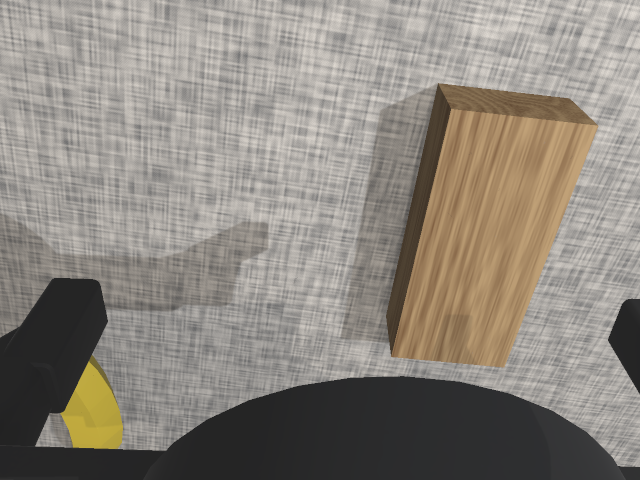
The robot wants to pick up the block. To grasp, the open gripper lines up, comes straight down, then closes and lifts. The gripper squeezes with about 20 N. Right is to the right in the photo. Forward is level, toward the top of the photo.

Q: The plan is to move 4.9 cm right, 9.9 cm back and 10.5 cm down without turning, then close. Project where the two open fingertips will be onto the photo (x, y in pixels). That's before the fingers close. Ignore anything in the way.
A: [332, 329] and [567, 338]

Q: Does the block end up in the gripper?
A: Yes

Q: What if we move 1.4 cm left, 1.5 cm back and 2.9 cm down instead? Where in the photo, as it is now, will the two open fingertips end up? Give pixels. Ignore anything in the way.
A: [97, 278] and [499, 292]

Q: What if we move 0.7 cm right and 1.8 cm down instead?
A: [161, 253] and [613, 270]

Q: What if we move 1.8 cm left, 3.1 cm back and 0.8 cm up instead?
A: [42, 429] and [511, 445]

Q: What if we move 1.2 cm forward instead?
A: [93, 254] and [630, 274]

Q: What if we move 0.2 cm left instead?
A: [93, 301] and [602, 320]
